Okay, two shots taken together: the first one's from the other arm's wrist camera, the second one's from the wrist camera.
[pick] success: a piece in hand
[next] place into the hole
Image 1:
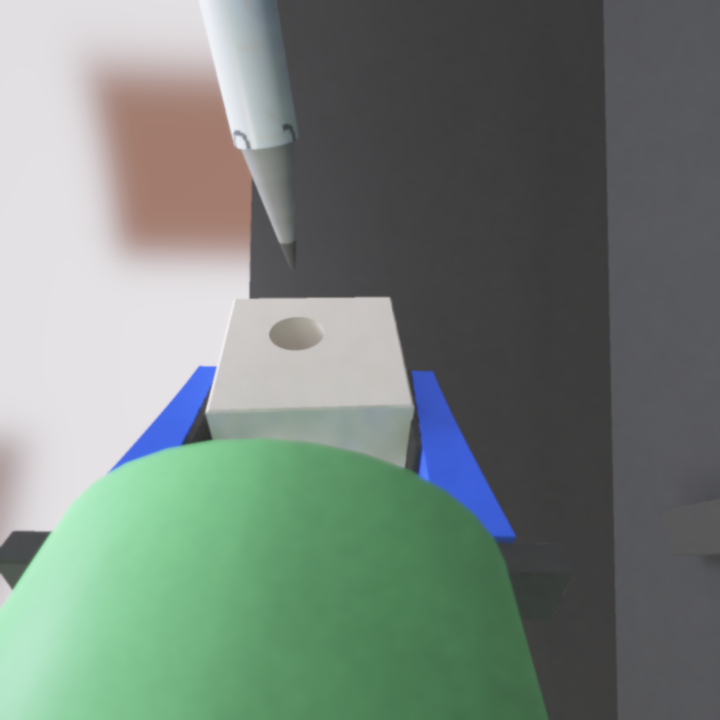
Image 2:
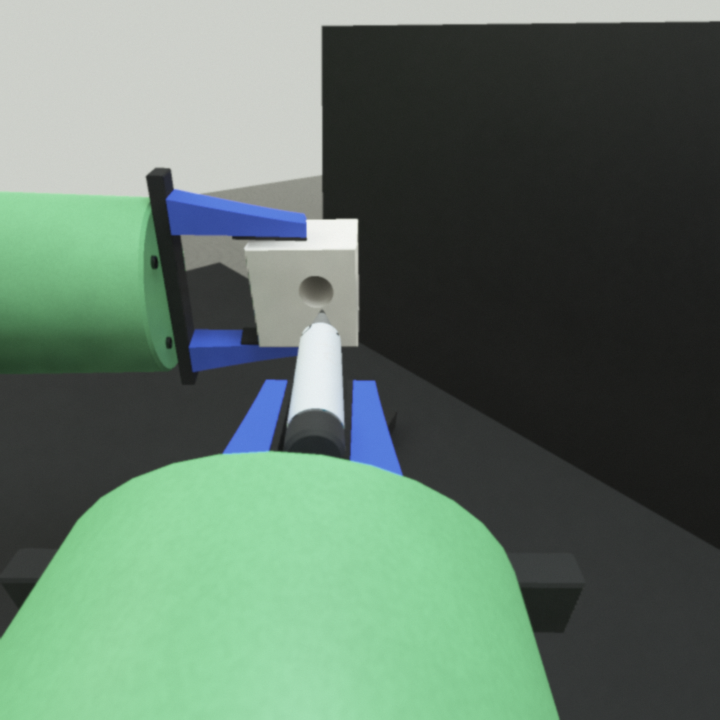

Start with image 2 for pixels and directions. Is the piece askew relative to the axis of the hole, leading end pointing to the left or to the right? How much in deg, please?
2° left
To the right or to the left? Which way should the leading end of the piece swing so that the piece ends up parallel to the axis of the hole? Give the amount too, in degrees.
2° right
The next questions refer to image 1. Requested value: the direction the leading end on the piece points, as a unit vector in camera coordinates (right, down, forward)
[0.10, 0.79, 0.61]
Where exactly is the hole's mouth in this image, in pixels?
(296, 332)
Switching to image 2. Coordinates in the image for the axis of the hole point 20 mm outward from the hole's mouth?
(311, 315)
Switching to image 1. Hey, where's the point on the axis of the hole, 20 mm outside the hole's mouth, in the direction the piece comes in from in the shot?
(291, 262)
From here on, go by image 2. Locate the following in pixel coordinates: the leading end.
(322, 311)
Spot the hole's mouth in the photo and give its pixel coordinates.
(316, 292)
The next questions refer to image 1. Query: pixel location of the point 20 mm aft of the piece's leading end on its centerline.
(275, 181)
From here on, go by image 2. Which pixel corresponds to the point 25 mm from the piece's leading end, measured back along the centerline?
(320, 338)
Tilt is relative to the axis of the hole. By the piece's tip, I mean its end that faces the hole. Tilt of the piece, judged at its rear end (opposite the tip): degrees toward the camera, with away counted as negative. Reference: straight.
8°
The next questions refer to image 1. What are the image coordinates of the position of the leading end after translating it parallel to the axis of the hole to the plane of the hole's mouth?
(297, 324)
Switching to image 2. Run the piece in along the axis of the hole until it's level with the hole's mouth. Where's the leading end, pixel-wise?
(325, 291)
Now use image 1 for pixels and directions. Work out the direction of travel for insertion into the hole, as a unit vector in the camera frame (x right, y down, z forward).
[-0.03, 0.75, 0.66]
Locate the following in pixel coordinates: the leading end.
(293, 268)
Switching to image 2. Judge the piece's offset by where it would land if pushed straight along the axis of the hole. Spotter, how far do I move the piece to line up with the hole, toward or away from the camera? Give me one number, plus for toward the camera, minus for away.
-0.9 mm
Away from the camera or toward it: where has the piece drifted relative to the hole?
Toward it
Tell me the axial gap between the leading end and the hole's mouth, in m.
0.0164
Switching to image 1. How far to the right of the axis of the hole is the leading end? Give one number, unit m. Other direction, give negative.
0.0003
